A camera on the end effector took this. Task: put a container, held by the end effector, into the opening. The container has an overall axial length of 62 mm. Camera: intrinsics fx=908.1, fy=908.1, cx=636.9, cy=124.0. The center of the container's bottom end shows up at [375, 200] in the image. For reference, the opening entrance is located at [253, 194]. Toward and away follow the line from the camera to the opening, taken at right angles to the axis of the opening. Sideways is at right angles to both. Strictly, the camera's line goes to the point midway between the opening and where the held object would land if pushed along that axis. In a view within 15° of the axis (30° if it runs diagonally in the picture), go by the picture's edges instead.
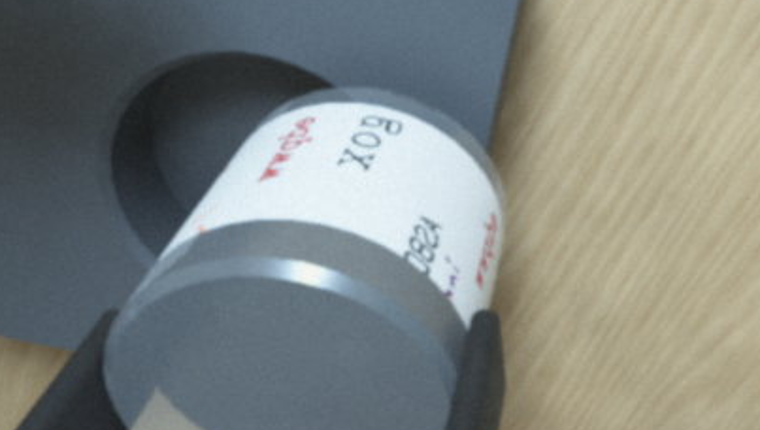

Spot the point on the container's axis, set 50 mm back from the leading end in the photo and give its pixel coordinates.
[305, 358]
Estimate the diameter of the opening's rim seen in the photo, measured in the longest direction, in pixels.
301 px
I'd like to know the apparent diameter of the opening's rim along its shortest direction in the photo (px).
240 px
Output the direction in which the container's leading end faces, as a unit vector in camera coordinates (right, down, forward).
[0.00, -0.49, 0.87]
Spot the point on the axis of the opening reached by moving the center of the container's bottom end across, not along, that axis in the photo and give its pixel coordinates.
[246, 204]
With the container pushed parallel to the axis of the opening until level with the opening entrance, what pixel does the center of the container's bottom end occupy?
[380, 191]
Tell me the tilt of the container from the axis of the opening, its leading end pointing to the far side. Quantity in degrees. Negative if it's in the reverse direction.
-4
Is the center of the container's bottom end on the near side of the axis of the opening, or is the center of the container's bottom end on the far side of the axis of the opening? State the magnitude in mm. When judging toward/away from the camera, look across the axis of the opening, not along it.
near side, 17.8 mm
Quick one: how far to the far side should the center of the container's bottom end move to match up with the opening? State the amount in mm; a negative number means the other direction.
+17.8
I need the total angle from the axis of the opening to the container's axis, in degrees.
5°
